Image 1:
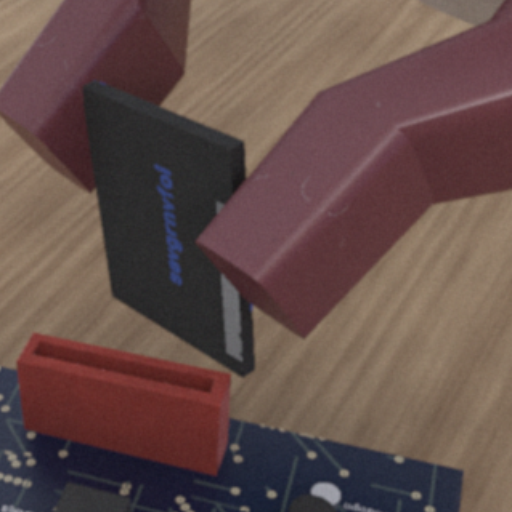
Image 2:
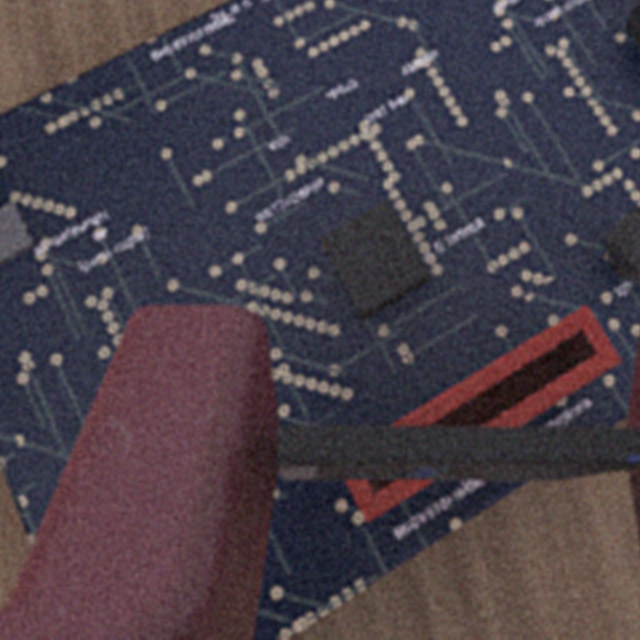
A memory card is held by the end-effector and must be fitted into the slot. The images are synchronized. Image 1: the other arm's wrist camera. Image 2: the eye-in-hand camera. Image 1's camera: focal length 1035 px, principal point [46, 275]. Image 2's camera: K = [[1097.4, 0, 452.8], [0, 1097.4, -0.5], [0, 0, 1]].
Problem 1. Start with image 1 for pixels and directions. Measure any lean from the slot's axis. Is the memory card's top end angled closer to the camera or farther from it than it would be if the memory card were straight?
It's angled farther from the camera.
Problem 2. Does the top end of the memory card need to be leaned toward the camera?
Yes
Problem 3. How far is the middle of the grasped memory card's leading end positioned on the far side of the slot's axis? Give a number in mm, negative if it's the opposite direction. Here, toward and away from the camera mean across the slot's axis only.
-0.7
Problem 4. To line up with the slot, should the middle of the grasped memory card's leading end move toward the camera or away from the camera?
Away
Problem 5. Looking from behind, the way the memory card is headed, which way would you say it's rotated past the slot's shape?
Clockwise.
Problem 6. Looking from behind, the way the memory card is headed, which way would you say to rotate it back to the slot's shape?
Counterclockwise.
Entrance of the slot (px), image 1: [121, 365]
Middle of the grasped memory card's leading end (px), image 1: [179, 332]
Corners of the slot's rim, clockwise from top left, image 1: [39, 340], [215, 377], [210, 391], [32, 353]
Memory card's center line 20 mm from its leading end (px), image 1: [166, 201]
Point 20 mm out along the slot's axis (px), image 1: [118, 245]
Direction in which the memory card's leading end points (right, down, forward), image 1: [0.15, 0.79, 0.59]
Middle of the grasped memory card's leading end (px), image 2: [423, 467]
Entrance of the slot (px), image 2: [481, 409]
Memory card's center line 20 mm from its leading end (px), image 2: [451, 455]
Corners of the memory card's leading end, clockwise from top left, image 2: [284, 453], [557, 455], [558, 480], [283, 480]
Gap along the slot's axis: 6.6 mm
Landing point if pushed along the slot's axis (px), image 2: [421, 467]
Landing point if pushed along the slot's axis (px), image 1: [179, 369]
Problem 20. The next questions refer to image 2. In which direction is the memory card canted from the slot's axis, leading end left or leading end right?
Left
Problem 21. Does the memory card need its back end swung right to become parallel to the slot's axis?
No
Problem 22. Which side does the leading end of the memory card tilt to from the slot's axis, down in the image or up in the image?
Down
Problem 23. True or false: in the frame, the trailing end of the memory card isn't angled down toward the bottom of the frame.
True
